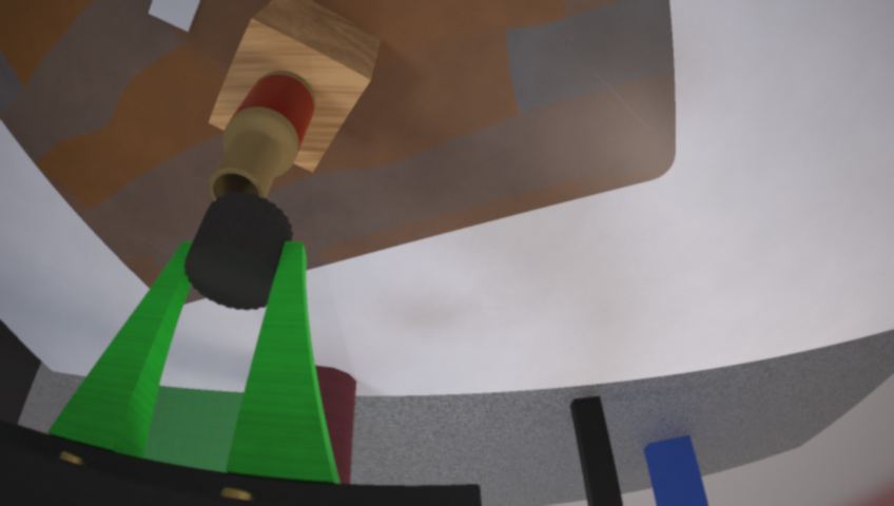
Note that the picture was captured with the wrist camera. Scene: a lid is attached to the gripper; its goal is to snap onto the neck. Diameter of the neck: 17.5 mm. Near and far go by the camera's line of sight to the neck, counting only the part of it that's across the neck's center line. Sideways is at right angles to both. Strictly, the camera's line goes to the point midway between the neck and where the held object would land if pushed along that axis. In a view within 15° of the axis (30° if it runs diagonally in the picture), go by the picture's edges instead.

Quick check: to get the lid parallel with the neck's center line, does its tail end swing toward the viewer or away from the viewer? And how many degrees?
0°
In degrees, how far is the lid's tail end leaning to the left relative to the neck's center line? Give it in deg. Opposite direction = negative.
-1
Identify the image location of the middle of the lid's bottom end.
[248, 227]
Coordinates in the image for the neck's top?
[235, 193]
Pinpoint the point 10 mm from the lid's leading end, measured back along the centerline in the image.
[238, 255]
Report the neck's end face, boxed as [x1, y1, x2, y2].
[208, 168, 264, 216]
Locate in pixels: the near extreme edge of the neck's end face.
[244, 171]
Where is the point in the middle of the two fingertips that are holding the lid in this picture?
[242, 246]
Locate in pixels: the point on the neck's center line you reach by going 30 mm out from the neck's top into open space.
[201, 272]
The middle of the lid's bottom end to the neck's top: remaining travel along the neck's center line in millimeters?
13 mm
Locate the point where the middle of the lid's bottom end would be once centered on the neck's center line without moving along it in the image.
[221, 224]
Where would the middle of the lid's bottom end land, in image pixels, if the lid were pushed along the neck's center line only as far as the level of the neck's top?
[261, 196]
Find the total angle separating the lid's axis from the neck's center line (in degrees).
1
